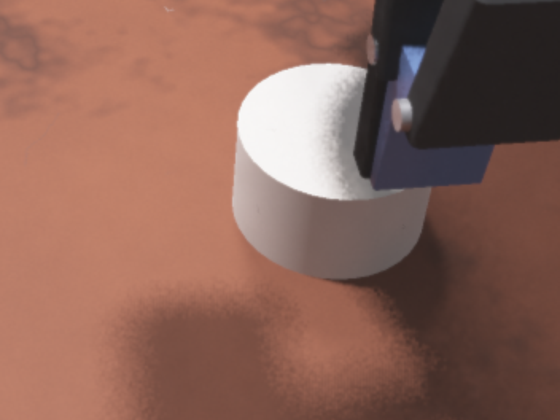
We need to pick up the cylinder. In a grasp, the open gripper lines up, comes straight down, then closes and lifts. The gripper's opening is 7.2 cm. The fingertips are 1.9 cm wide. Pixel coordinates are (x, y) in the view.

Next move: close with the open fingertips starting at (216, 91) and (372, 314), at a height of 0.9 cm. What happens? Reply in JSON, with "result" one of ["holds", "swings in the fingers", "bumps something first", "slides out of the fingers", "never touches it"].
{"result": "holds"}
